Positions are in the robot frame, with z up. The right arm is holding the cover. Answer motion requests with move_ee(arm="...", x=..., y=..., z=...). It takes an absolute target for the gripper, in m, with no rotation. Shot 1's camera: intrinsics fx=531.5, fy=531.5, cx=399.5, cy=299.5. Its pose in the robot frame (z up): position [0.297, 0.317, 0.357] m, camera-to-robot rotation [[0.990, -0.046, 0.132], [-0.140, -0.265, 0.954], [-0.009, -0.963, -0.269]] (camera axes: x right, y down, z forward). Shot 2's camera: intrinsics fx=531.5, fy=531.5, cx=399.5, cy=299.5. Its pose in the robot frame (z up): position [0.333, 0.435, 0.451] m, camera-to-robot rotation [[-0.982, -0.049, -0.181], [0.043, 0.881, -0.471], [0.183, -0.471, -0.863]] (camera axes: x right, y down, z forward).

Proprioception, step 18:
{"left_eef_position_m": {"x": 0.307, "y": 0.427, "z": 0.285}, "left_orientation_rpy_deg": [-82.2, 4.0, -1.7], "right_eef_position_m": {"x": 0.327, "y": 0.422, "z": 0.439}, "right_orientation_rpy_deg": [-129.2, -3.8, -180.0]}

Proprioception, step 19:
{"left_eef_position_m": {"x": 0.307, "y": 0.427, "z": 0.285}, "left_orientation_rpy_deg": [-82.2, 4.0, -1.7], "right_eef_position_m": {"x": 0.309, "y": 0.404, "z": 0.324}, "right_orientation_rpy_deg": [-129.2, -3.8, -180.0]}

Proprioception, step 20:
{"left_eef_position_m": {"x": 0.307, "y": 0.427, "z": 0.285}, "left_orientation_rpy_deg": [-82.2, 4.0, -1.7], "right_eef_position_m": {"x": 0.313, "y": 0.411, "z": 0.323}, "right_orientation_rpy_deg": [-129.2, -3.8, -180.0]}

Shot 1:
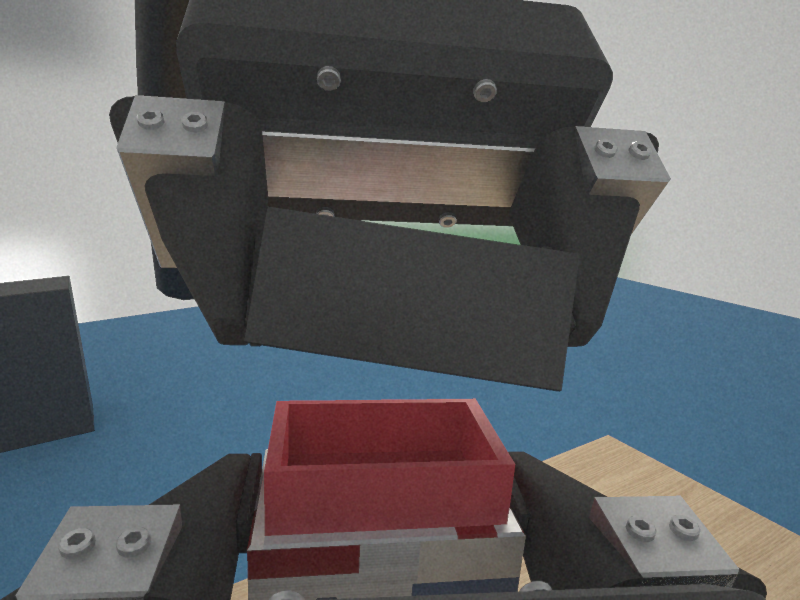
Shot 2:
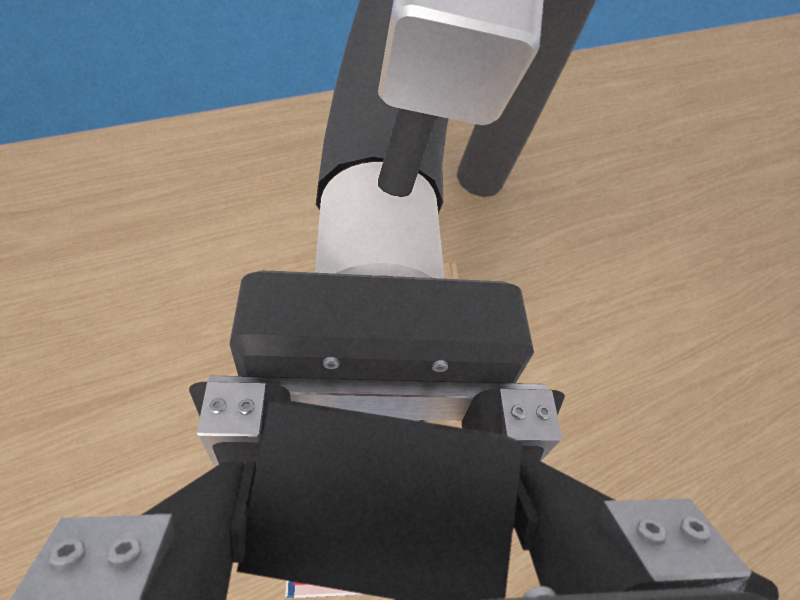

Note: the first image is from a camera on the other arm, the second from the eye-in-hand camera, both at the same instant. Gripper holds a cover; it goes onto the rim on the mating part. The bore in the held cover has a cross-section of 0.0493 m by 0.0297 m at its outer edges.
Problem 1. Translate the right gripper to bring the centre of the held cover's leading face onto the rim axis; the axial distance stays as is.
move_ee(arm="right", x=0.311, y=0.417, z=0.323)
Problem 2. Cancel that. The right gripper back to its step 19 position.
move_ee(arm="right", x=0.309, y=0.404, z=0.324)
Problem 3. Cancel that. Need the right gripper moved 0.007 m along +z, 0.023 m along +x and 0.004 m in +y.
move_ee(arm="right", x=0.336, y=0.415, z=0.330)
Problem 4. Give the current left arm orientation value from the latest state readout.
[-82.2, 4.0, -1.7]
